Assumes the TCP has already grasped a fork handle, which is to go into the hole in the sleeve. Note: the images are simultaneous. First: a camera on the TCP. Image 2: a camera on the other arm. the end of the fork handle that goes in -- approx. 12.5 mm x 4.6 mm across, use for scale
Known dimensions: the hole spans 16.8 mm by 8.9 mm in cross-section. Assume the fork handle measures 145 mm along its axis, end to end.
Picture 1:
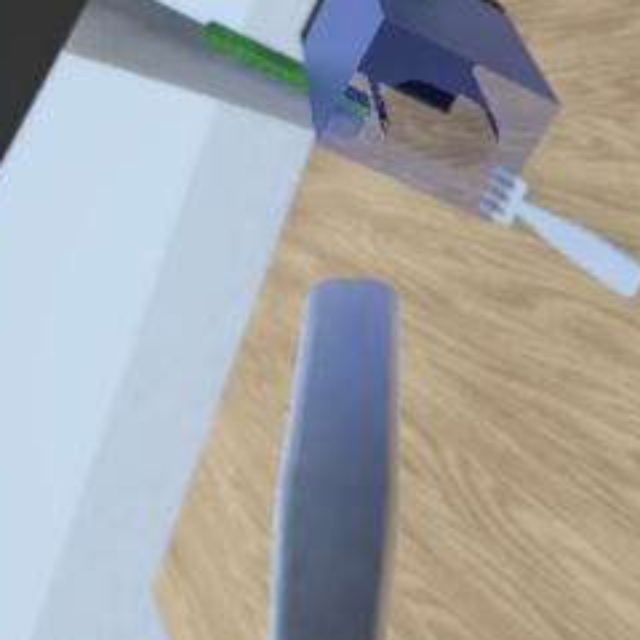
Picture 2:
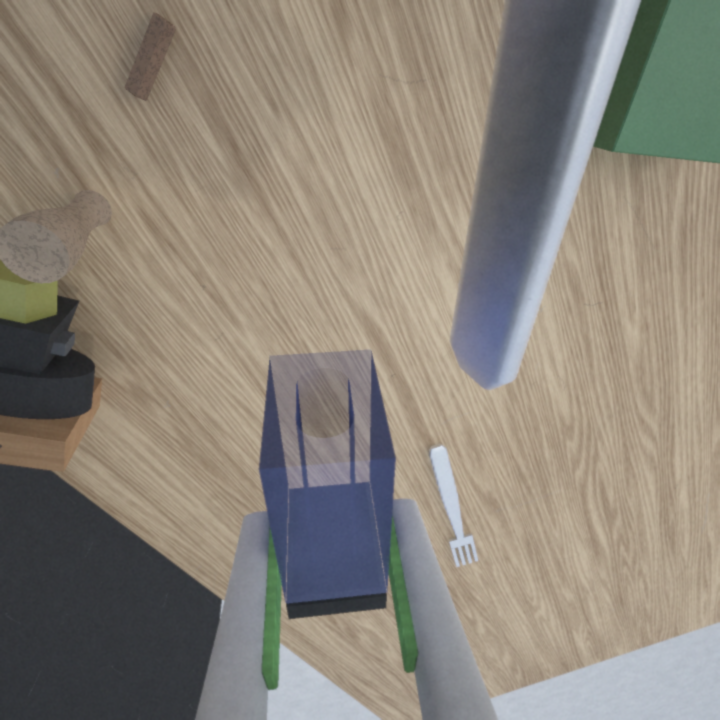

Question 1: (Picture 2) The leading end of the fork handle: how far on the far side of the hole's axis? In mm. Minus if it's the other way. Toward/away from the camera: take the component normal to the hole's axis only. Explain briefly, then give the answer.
Picture 2: leading end at (477, 374), hole at (324, 399)
Picture 1: leading end at (354, 286), hole at (439, 125)
Let g be the gap along the axis, d the offset away from picture 2's camera, and s the offset to the right in picture 2
s ≈ 24.0 mm
In picture 2 it looks 2.3 mm out along the axis: 0.76 g + 0.63 d - 0.14 s = 2.3
In picture 1 it looks -18.4 mm across the axis (right is positive): 0.48 d - 0.88 s = -18.4
Solving: g = 2.7 mm, d = 5.7 mm
Answer: 5.7
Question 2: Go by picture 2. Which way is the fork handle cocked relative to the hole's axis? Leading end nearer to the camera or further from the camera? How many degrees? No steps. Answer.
further, 9°
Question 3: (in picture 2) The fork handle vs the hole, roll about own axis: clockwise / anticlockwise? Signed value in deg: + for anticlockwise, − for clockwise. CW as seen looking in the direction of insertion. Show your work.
Across its leading end, its midline runs from (461, 360) to (494, 388)
Matched to the hole, that would run from (470, 357) to (484, 391)
So it's rolled about 26° anticlockwise
Answer: 26
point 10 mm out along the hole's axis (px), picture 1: (451, 158)
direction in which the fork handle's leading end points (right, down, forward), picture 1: [0.02, -0.50, 0.86]
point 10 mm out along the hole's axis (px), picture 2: (320, 347)
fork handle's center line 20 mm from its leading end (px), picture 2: (503, 266)
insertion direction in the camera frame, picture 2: [0.00, 0.81, 0.58]
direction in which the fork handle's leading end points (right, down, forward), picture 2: [0.02, 0.71, 0.71]
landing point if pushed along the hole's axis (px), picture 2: (474, 388)
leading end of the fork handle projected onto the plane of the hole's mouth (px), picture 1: (352, 275)
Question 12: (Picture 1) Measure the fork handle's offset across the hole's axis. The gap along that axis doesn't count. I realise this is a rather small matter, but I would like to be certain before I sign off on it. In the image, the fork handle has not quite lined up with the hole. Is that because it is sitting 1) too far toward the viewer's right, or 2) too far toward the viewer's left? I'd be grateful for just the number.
2
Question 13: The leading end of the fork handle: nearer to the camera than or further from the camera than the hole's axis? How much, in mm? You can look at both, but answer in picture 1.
further, 18.3 mm
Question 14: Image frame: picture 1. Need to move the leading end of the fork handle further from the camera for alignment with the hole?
no
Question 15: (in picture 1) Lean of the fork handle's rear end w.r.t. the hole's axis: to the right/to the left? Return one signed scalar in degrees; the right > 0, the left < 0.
-5
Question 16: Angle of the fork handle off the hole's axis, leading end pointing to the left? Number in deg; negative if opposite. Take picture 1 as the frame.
-5
